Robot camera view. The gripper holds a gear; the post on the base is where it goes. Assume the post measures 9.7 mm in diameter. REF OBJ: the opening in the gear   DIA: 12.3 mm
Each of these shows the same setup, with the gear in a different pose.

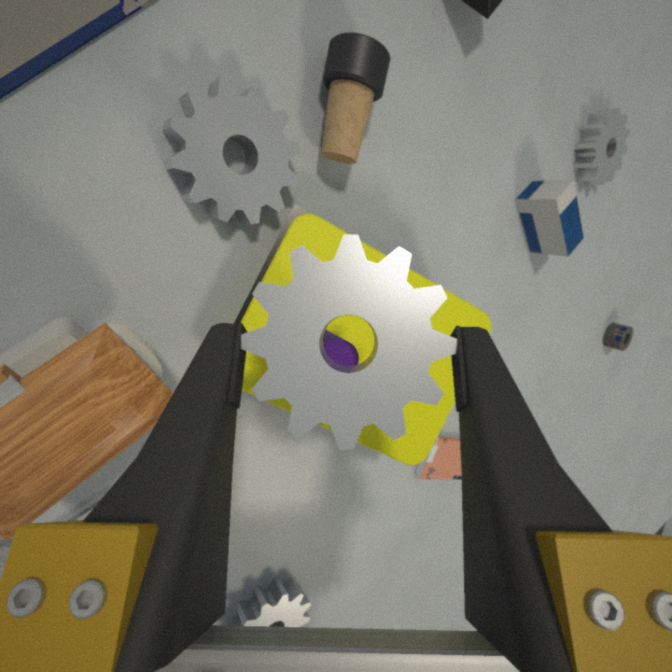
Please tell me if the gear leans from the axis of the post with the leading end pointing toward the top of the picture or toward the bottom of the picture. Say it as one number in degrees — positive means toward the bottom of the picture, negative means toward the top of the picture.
3
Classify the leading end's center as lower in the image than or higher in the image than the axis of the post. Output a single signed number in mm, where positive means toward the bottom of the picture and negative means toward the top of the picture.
-5.1
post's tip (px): [340, 358]
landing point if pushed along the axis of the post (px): [345, 338]
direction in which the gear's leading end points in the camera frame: [0.01, -0.06, 1.00]

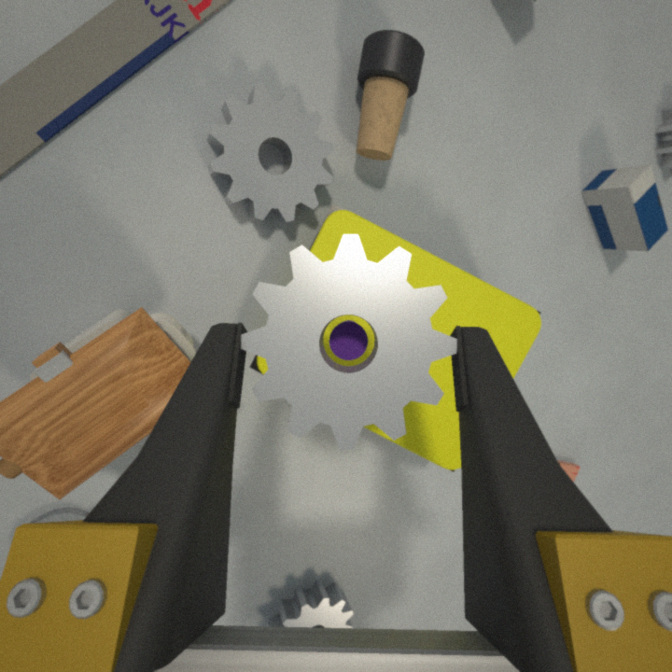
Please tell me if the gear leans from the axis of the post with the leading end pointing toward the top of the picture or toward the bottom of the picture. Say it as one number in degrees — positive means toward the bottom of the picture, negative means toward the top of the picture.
0
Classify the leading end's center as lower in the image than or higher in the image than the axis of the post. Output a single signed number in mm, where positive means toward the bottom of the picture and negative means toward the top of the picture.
-0.3
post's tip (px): [348, 340]
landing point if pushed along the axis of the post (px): [348, 339]
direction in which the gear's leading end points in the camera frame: [0.02, -0.06, 1.00]

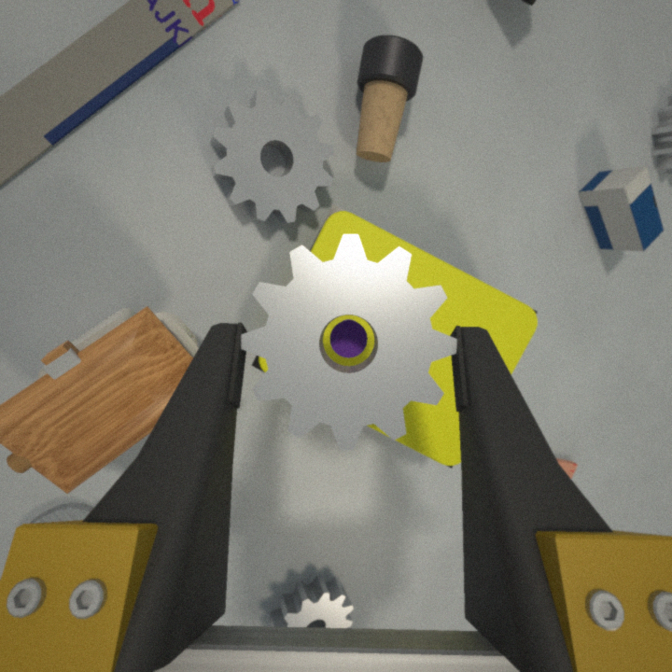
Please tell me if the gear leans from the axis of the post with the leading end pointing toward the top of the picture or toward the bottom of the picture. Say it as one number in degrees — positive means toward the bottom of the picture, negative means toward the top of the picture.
0
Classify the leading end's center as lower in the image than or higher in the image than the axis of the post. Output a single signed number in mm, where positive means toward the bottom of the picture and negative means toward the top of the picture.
0.0
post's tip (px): [348, 339]
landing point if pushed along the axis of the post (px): [348, 339]
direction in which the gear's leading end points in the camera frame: [0.01, -0.06, 1.00]

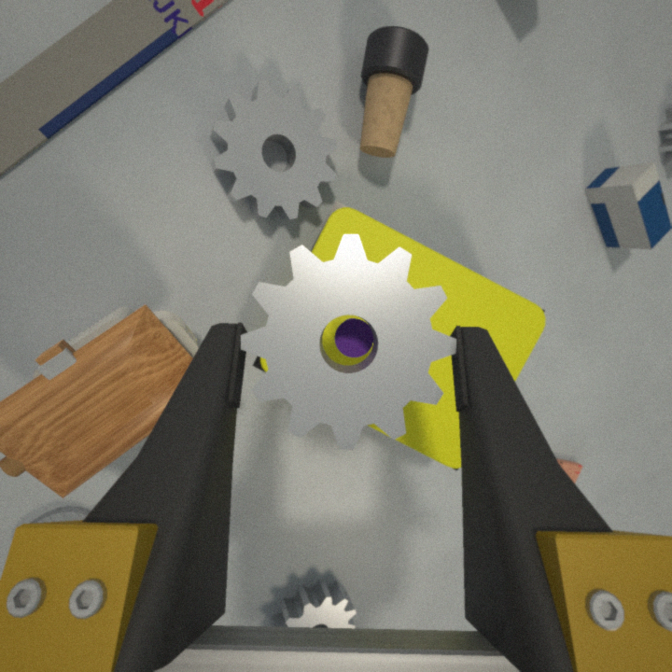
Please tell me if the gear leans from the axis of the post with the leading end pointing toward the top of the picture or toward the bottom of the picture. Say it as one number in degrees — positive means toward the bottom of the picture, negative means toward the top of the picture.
-1
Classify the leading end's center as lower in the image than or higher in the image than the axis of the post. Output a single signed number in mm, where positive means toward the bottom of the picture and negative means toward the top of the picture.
0.3
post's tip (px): [354, 338]
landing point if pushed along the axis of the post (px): [347, 339]
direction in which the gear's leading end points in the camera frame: [-0.01, -0.07, 1.00]

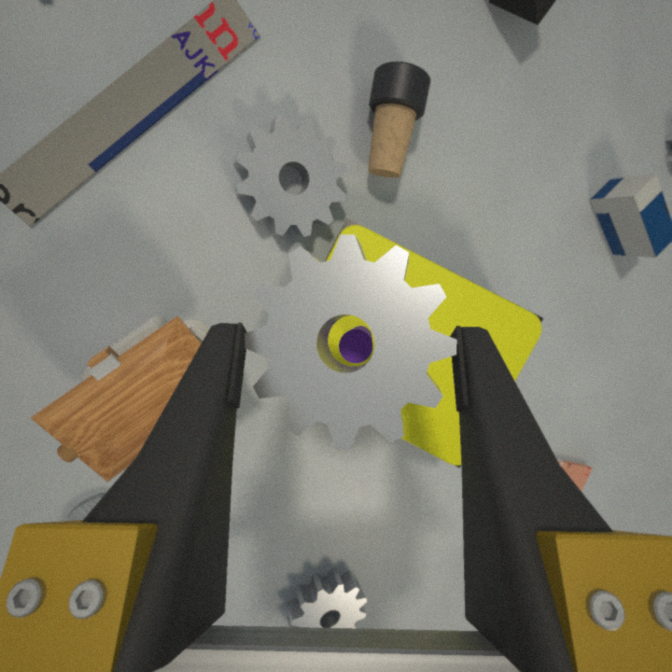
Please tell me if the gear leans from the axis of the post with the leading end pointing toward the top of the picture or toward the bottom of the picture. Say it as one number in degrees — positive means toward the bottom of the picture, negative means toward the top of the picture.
0
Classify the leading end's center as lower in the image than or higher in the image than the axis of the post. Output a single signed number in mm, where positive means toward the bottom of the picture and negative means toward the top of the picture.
-2.5
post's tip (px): [355, 346]
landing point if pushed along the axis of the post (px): [355, 337]
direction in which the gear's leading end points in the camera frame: [0.16, -0.05, 0.99]

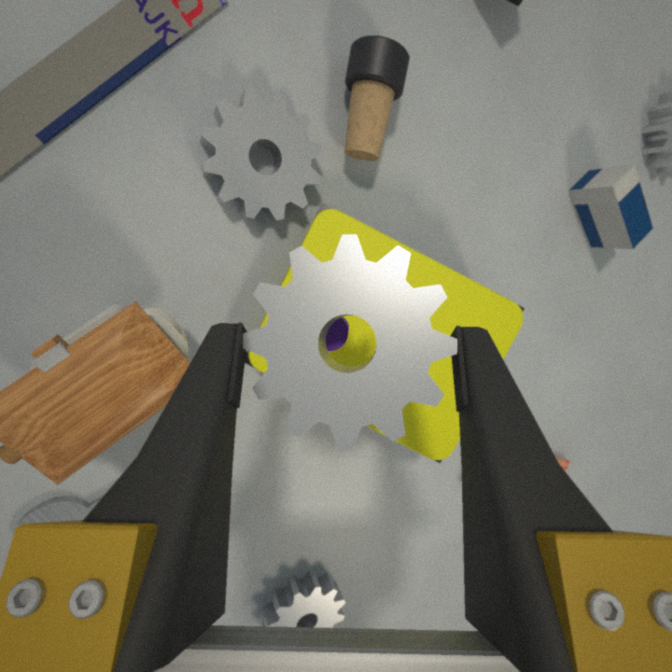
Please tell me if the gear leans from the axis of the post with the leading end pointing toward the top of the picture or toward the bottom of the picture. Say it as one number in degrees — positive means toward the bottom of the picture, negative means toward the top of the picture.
1
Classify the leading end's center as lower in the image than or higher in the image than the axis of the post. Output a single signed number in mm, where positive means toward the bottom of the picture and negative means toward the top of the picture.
1.7
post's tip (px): [329, 332]
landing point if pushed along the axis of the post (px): [351, 338]
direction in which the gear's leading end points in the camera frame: [0.09, -0.04, 1.00]

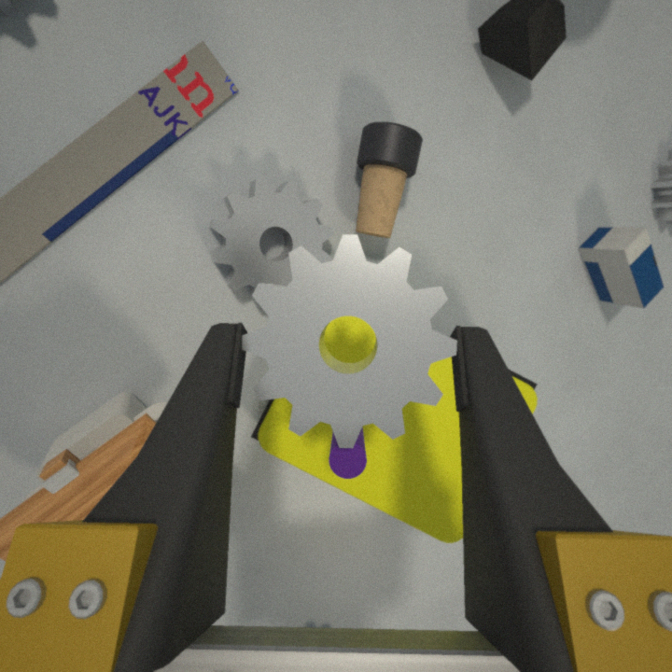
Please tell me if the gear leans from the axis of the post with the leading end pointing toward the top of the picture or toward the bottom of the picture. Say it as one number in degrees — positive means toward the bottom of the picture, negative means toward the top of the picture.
-4
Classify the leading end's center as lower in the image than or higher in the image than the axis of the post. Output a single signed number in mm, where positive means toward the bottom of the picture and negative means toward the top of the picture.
-31.6
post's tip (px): [347, 460]
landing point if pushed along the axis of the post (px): [349, 337]
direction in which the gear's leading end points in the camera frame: [0.05, -0.13, 0.99]

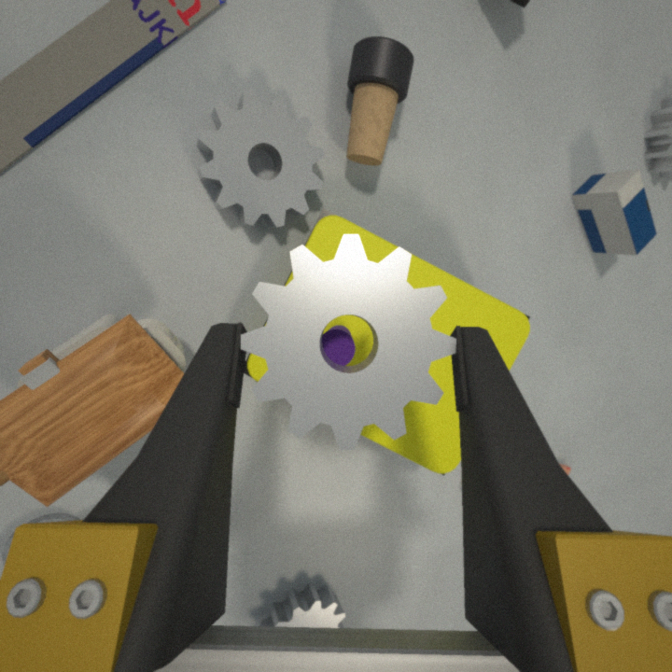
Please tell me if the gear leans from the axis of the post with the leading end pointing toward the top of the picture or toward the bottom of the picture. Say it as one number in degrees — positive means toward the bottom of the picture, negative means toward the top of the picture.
0
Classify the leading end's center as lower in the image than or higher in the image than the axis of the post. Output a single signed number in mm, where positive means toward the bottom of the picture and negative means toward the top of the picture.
-2.3
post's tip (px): [335, 348]
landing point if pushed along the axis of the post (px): [347, 339]
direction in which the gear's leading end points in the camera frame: [-0.01, -0.06, 1.00]
